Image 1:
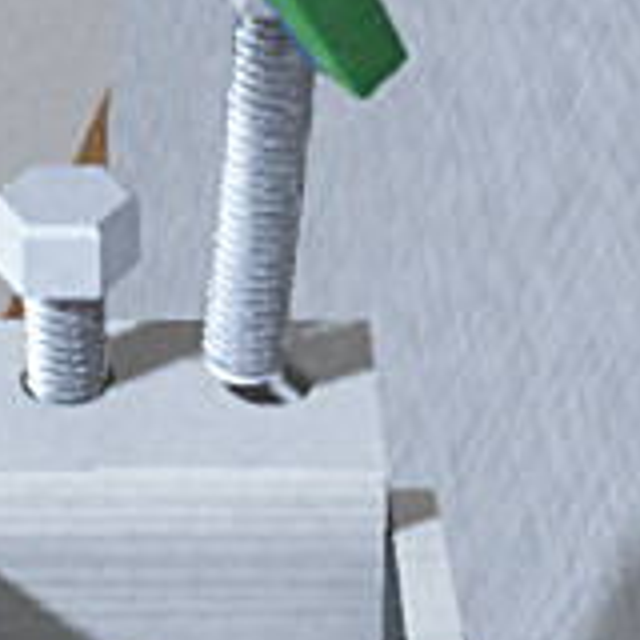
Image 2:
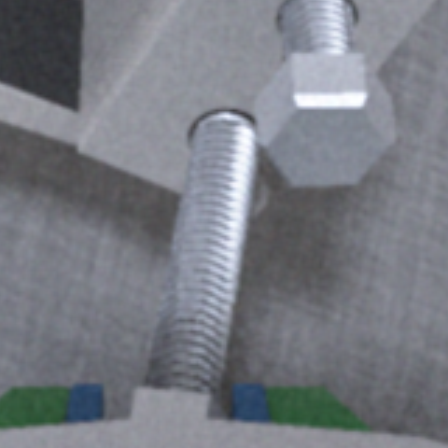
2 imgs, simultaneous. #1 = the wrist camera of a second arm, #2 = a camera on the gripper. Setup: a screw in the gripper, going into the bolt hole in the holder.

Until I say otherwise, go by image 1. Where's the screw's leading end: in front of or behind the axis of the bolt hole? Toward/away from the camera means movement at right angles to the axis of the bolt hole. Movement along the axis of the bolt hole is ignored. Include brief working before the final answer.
Image 1: tip at [244, 358], bolt hole at [269, 378]
Image 2: tip at [228, 138], bolt hole at [225, 137]
Let g be the gap along the axis, d the offset away from image 1's camera, and s the offset to the right in image 1
s ≈ -1.9 mm
In image 1 it looks 1.4 mm out along the axis: 0.82 g + 0.58 d = 1.4
In image 2 it looks 0.2 mm across the axis (right is positive): 0.83 d - 0.56 s = 0.2
Solving: g = 2.4 mm, d = -1.0 mm
Answer: in front
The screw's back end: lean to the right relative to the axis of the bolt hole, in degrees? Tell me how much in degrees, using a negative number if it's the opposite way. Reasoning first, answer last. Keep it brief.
Tip at [244, 358]
20 mm back along its center line: [267, 133]
If it were straight, that would be at [246, 112]
The difference has a component of 20.9 px to the right
At about 14.5 px/mm, that's 20.9 / 14.5 = 1.4 mm
Its back end leans asin(1.4 / 20) = 4° that way, so its tip points to the left
Answer: 4
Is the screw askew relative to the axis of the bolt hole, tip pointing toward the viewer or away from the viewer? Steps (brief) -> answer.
Tip at [244, 358]
20 mm back along its center line: [267, 133]
If it were straight, that would be at [246, 112]
The difference has a component of 18.0 px toward the viewer
At about 7.25 px/mm, that's 18.0 / 7.25 = 2.5 mm
Its back end leans asin(2.5 / 20) = 7° that way, so its tip points away from the viewer
Answer: away
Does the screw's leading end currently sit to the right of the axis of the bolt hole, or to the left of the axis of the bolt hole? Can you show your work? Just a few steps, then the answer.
Tip at [244, 358], bolt hole at [269, 378]
Gap along the axis ≈ 2.4 mm
Pushed straight in, it lands at [243, 386]
Its miss has a component of 25.7 px to the left
Scale that way ≈ 13.76 px/mm
Offset = 25.7 / 13.76 = 1.9 mm
Answer: left
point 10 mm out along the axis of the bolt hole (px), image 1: [271, 259]
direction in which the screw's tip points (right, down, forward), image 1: [-0.08, 0.89, 0.44]
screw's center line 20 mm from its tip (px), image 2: [196, 306]
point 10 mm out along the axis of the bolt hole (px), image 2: [227, 218]
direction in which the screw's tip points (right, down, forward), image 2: [0.14, -0.77, 0.62]
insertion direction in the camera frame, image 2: [0.00, -0.78, 0.62]
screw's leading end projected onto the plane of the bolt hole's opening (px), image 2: [227, 119]
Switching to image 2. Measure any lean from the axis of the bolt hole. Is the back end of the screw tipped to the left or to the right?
left
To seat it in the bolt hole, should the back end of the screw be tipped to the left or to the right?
right
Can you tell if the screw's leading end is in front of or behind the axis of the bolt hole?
in front
